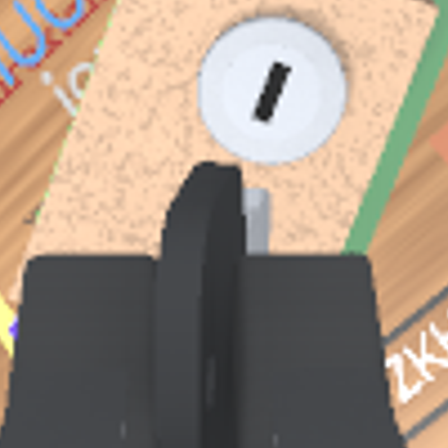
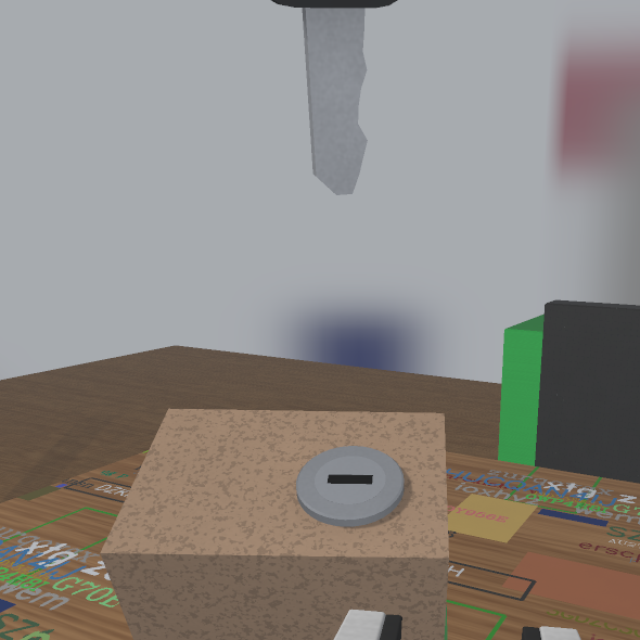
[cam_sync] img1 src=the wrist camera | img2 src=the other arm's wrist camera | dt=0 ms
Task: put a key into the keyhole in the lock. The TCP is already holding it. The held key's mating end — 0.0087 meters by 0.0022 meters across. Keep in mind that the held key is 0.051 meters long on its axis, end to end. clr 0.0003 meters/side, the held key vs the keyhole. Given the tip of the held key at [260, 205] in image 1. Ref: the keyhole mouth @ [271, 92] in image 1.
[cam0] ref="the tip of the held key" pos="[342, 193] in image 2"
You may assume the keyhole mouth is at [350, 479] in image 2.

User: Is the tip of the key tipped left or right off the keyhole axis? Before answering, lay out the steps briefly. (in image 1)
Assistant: Tip at [260, 205]
50 mm back along its center line: [178, 404]
If it were straight, that would be at [266, 434]
The difference has a component of 88.0 px left
At about 14.53 px/mm, that's 88.0 / 14.53 = 6.1 mm
Its back end leans asin(6.1 / 50) = 7° that way, so its tip points right
Answer: right
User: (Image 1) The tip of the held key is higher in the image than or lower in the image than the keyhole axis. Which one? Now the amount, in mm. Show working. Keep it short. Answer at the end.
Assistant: Tip at [260, 205], keyhole at [271, 92]
Gap along the axis ≈ 59.3 mm
Pushed straight in, it lands at [258, 78]
Its miss has a component of 13.8 px up in the image
Scale that way ≈ 6.64 px/mm
Offset = 13.8 / 6.64 = 2.1 mm
Answer: higher, 2.1 mm
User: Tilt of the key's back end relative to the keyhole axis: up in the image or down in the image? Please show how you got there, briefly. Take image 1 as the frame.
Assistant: Tip at [260, 205]
50 mm back along its center line: [178, 404]
If it were straight, that would be at [266, 434]
The difference has a component of 25.1 px up in the image
At about 13.72 px/mm, that's 25.1 / 13.72 = 1.8 mm
Its back end leans asin(1.8 / 50) = 2° that way, so its tip points down in the image
Answer: up
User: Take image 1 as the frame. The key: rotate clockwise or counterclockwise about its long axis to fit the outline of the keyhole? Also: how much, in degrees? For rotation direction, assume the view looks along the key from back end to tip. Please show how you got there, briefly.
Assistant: Across its tip, its midline runs from [250, 205] to [271, 206]
Matched to the keyhole, that would run from [251, 201] to [270, 209]
So it's rolled about 21° counterclockwise
Answer: clockwise, 21°
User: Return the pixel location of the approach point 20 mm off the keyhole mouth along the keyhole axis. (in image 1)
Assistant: [273, 127]
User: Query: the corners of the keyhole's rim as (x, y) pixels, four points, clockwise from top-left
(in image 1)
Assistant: [273, 60], [291, 67], [269, 124], [251, 117]
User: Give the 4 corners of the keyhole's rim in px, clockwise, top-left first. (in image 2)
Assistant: [328, 474], [373, 475], [372, 484], [327, 483]
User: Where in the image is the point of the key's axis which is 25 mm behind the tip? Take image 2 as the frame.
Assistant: [334, 11]
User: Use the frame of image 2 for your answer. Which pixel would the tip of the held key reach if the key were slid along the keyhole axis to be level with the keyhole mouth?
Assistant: [357, 471]
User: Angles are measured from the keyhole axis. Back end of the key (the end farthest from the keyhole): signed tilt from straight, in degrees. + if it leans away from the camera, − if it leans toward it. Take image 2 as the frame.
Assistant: 7°
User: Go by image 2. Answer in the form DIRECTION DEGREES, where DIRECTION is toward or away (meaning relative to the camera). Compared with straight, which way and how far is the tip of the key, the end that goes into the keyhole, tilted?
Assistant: toward 7
